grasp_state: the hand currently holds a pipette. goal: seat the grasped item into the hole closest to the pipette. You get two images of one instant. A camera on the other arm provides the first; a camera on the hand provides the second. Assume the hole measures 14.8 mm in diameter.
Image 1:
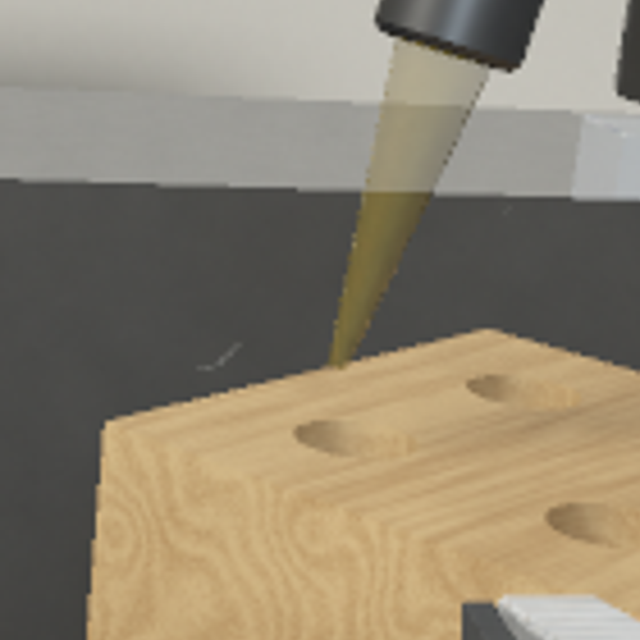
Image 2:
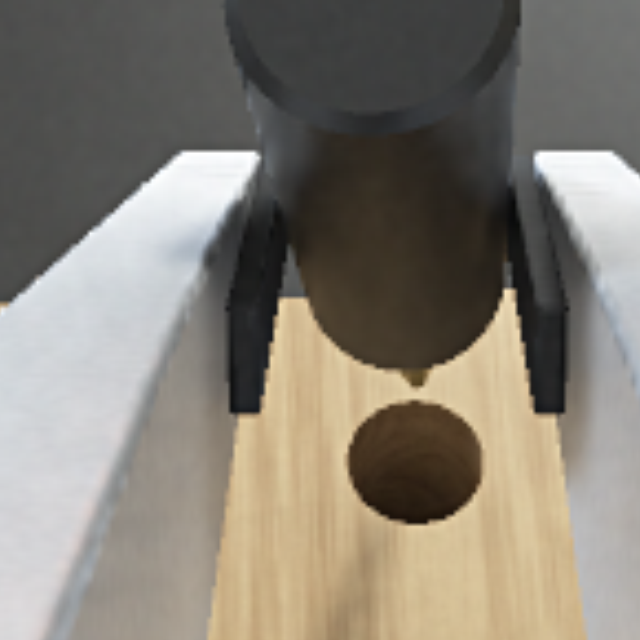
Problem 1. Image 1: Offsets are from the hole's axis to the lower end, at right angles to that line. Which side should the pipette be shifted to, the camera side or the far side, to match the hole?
The far side, 4.1 mm.

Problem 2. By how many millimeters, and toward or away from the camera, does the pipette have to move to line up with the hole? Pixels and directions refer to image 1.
4.1 mm away from the camera.

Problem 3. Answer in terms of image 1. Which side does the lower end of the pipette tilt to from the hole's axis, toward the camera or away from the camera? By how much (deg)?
toward, 9 degrees

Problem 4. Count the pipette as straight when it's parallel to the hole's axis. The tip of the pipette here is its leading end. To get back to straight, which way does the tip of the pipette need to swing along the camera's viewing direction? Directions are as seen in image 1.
Away from the camera

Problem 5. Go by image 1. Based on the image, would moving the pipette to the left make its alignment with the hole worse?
Yes

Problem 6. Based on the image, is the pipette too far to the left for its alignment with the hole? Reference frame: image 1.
Yes

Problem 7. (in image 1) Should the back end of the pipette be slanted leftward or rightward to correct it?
It should be slanted leftward.

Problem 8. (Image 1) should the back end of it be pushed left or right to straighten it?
left
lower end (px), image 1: [337, 367]
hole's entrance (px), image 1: [355, 439]
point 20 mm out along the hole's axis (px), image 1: [376, 273]
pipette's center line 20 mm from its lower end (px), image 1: [393, 200]
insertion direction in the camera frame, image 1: [-0.08, 0.94, 0.34]
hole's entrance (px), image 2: [415, 461]
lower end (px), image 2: [416, 377]
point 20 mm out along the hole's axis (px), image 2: [421, 373]
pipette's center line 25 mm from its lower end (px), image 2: [409, 314]
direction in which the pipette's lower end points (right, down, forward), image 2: [0.04, 0.37, 0.93]
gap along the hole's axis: 9.5 mm
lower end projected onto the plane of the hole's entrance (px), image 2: [413, 418]
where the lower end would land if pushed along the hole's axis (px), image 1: [327, 446]

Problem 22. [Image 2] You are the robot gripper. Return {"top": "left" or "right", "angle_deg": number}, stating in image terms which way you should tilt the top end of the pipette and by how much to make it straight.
{"top": "right", "angle_deg": 2}

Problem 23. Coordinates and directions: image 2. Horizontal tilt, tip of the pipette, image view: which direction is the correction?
Left
